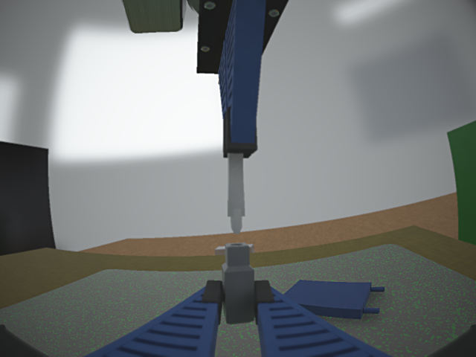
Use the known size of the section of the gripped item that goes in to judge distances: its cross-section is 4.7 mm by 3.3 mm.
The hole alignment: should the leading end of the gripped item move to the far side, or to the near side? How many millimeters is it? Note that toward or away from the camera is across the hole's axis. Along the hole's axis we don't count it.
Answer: far side, 0.1 mm
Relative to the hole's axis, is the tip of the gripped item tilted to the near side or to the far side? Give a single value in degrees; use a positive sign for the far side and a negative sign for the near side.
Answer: 1
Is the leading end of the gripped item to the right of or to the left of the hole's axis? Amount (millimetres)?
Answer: right, 0.1 mm
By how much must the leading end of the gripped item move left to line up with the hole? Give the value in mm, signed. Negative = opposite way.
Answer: 0.1
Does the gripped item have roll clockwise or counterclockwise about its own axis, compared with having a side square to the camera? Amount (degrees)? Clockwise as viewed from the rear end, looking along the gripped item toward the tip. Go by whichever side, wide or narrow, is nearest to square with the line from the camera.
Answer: Unclear from this view: probably between 11 degrees clockwise and 30 degrees counterclockwise. I'd look again from closer, or from another side.
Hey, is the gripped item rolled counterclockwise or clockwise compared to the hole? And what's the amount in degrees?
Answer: Unclear from this view: somewhere between 31 degrees clockwise and 10 degrees counterclockwise. A closer look or another angle would help.
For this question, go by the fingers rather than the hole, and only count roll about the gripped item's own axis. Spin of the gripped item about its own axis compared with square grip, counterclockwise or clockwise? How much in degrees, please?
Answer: Hard to tell from this view: somewhere between 12 degrees clockwise and 29 degrees counterclockwise. A closer look or another angle would help.
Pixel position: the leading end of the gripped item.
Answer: (236, 233)
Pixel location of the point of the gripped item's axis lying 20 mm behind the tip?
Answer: (235, 184)
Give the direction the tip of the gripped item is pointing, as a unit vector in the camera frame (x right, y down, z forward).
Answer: [0.02, 0.99, -0.10]
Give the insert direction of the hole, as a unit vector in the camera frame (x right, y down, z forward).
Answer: [0.02, 0.99, -0.11]
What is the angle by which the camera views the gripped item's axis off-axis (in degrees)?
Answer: 82 degrees
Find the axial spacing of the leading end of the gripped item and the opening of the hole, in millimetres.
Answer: 4.5 mm
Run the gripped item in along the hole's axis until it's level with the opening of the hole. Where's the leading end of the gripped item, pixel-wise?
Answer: (236, 244)
